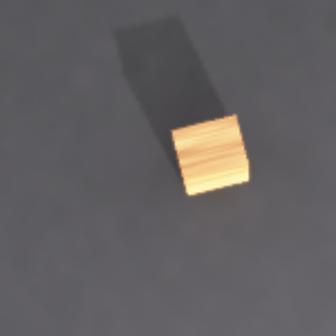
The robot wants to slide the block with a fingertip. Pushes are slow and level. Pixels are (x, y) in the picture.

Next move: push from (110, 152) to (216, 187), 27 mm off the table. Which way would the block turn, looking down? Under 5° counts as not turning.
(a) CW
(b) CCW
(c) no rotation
b
